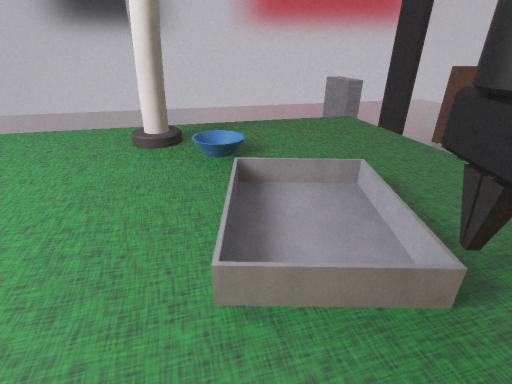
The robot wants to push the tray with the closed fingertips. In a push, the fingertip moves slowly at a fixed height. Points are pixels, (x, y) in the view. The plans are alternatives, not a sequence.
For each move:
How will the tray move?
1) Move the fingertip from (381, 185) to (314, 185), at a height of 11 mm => It slides, and turns counterclockwise by about 25° (seen from above).
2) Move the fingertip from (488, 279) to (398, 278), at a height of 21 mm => It slides, and turns clockwise by about 15° (seen from above).
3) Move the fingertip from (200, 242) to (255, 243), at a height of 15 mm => It slides, and turns counterclockwise by about 10° (seen from above).
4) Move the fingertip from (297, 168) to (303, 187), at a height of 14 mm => It slides along with almost no turn.
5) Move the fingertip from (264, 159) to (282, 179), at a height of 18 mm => It slides along with almost no turn.
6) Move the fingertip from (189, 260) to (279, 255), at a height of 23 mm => It slides, and turns counterclockwise by about 15° (seen from above).
